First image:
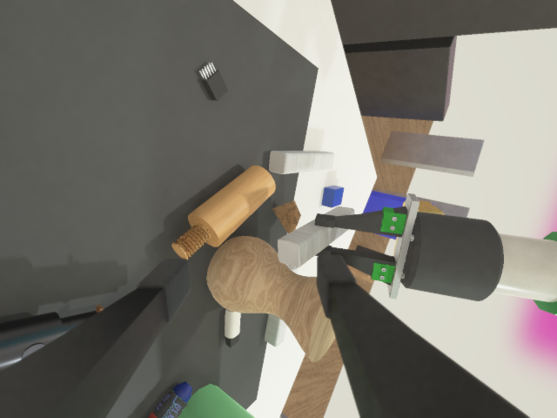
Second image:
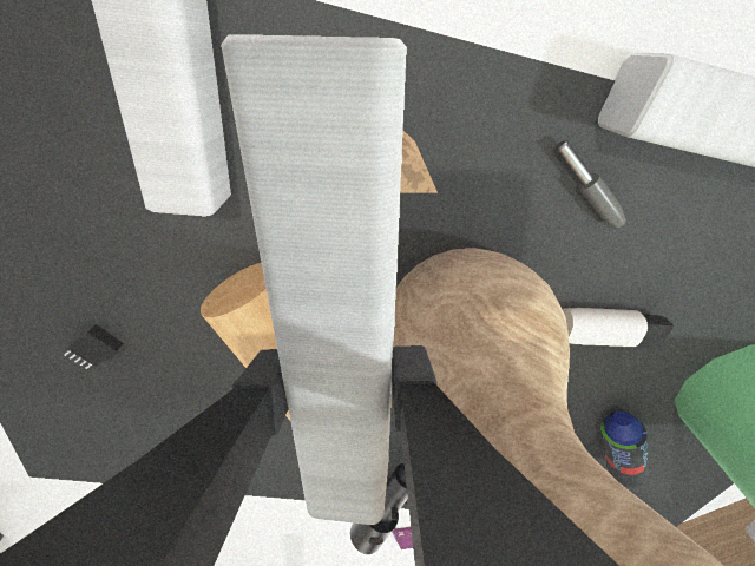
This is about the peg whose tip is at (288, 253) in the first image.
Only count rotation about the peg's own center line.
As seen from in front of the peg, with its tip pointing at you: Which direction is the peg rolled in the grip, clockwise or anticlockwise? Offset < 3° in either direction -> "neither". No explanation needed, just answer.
Anticlockwise
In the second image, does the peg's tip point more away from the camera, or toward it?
Away
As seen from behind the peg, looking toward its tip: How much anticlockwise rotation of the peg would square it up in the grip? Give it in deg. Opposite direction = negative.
7
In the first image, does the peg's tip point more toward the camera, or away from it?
Toward
